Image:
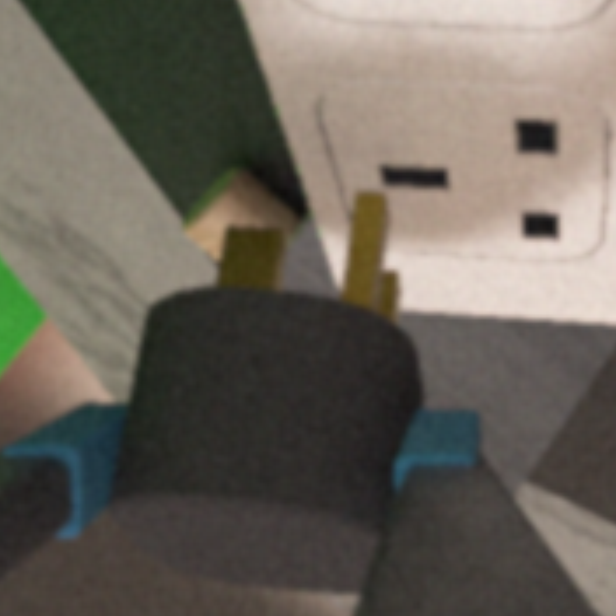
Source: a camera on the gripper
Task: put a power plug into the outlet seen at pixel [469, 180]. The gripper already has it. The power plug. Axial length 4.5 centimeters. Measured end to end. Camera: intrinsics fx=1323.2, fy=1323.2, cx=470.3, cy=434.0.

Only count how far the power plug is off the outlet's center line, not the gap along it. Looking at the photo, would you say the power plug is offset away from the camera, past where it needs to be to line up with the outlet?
Yes
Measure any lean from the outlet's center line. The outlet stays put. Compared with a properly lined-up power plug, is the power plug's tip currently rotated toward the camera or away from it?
The tip is rotated 2° toward the camera.
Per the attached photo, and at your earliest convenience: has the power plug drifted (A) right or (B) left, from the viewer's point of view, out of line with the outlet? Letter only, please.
B
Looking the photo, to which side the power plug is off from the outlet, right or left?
Left
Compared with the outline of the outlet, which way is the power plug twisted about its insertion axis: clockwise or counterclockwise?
It's twisted clockwise.
